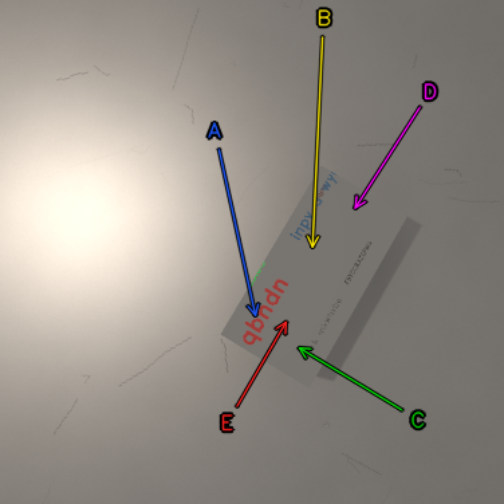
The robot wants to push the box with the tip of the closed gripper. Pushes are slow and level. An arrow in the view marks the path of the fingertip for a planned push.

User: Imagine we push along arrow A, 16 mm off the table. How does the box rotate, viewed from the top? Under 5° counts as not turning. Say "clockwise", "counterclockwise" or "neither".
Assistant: counterclockwise
